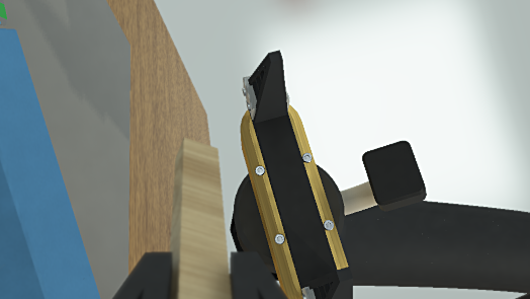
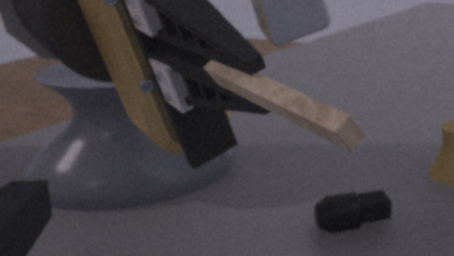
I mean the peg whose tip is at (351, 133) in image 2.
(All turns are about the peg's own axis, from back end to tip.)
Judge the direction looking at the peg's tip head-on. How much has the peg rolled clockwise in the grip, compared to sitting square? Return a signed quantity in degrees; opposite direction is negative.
-20
